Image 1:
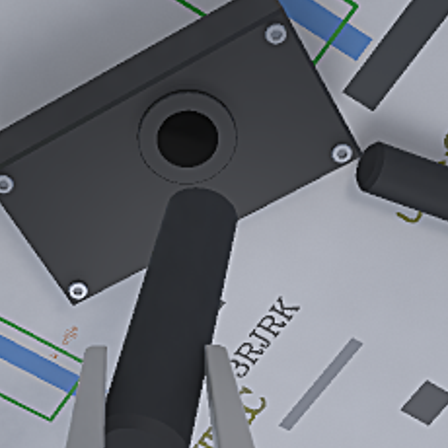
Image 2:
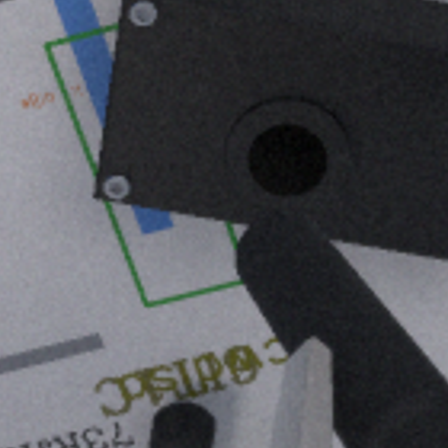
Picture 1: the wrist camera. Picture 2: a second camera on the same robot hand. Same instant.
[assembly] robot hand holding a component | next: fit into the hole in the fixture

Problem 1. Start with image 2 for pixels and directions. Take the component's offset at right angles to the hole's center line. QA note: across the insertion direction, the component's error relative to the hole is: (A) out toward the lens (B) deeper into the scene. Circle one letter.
A
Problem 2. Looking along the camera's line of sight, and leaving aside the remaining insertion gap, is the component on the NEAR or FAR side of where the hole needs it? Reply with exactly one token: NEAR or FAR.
NEAR
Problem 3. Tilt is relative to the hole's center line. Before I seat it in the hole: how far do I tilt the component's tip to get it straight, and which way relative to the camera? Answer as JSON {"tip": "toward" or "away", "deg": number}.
{"tip": "toward", "deg": 5}
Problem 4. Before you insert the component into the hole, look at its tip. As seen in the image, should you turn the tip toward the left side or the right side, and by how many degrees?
The right side, 21 degrees
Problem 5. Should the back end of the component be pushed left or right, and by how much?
Left, 21°
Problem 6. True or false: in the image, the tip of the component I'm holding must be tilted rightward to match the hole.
True
